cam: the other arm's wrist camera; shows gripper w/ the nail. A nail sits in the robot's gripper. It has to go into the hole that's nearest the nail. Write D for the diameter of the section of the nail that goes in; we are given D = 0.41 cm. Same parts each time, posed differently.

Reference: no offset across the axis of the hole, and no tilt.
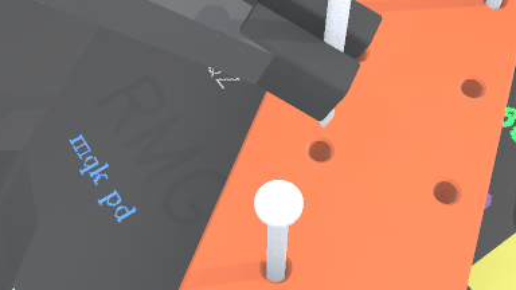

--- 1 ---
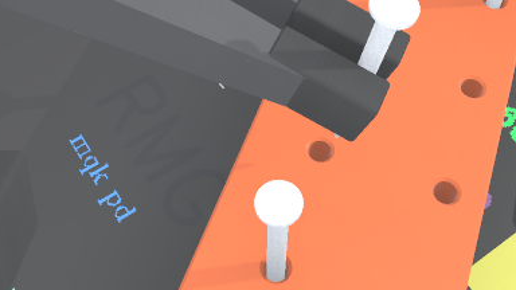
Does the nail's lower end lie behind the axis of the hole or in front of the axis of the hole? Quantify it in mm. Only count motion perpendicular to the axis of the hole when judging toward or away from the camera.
1.1 mm in front
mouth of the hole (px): [320, 149]

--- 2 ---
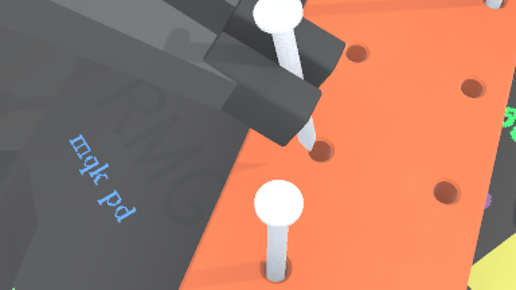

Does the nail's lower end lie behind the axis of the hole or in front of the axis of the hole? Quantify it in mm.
3.1 mm in front
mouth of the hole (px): [320, 149]

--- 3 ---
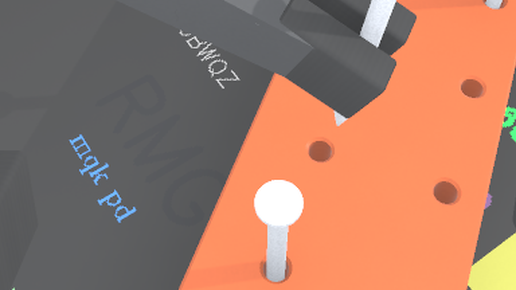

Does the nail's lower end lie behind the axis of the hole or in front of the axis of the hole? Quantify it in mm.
0.8 mm in front
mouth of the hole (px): [320, 149]

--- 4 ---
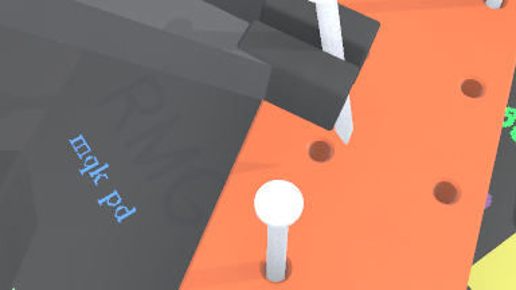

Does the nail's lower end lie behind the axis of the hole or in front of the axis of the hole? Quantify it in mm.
1.2 mm in front
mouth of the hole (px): [320, 149]

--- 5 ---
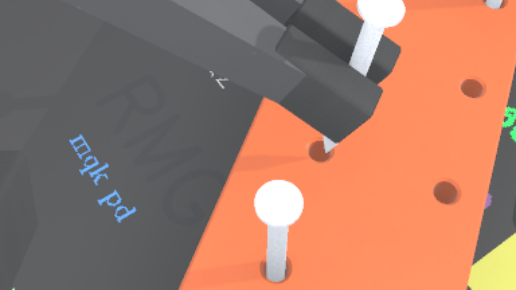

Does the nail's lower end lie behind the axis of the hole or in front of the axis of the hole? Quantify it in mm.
1.4 mm in front
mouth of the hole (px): [320, 149]

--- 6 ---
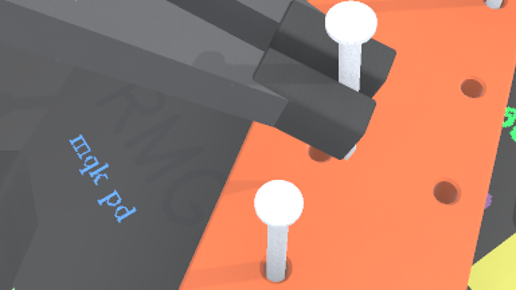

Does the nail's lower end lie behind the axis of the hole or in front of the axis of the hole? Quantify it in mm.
5.4 mm in front
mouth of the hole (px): [320, 149]

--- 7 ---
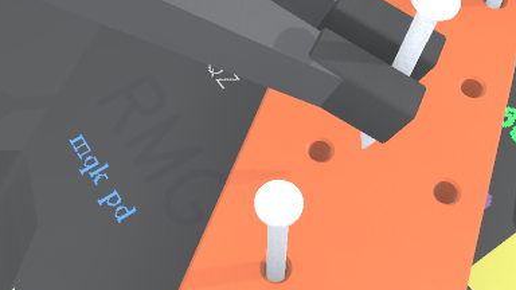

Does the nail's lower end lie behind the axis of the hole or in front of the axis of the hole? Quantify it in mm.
1.9 mm in front
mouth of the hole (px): [320, 149]
